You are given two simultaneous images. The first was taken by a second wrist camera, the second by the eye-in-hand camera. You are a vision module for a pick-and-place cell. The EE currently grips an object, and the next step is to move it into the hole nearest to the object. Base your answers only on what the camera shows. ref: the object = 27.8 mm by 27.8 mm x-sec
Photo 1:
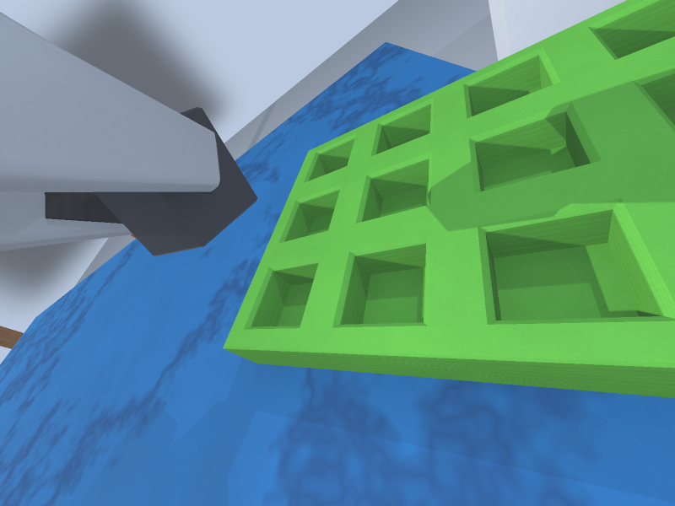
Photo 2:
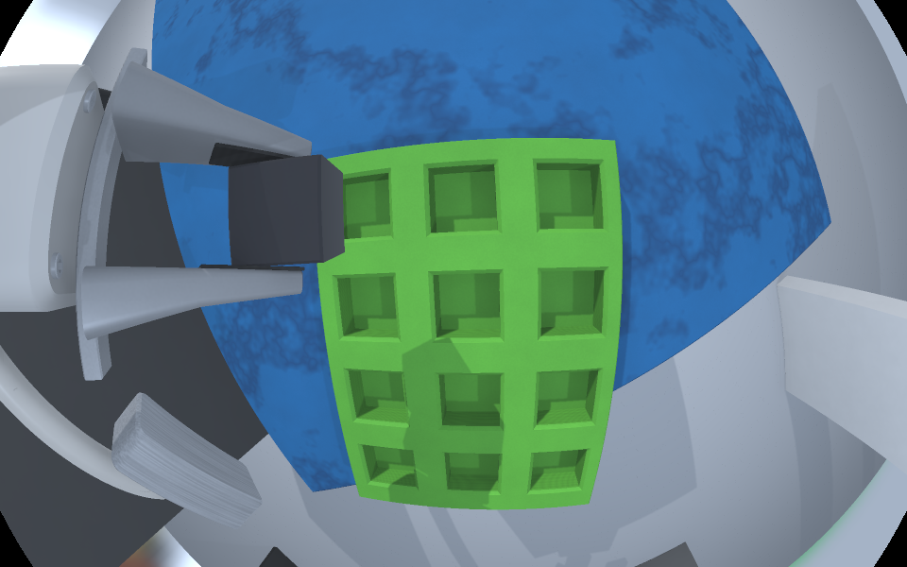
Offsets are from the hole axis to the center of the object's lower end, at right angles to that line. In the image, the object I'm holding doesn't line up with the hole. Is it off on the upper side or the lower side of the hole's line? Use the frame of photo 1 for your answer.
upper

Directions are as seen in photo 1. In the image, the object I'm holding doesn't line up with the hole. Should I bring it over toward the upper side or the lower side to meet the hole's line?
lower

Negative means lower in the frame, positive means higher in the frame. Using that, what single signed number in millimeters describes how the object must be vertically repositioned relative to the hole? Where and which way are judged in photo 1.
-3.1 mm

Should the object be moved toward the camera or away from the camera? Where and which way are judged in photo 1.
away from the camera

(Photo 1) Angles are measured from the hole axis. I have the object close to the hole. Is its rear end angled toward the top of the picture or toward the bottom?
Top

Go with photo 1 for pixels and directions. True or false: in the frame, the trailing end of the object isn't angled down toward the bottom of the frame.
True

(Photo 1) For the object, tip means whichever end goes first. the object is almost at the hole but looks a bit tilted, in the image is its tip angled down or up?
its tip is angled down.
